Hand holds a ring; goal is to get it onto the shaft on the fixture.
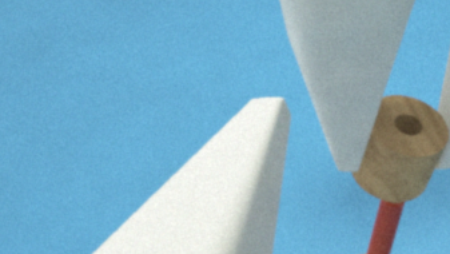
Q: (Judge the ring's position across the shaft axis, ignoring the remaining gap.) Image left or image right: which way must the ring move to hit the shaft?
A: Image right
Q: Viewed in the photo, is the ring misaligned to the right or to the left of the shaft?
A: Left
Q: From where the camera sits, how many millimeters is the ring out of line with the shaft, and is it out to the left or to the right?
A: 2.9 mm, to the left
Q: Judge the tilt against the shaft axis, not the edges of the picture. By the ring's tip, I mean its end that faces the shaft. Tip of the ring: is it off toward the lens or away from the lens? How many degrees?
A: Away from the lens, 12°
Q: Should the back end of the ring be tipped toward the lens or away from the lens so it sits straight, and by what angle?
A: Away from the lens, 12°
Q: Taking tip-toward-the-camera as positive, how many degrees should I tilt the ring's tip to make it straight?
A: 12 degrees
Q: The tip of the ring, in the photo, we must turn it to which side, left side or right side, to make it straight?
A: right
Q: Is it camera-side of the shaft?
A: Yes.
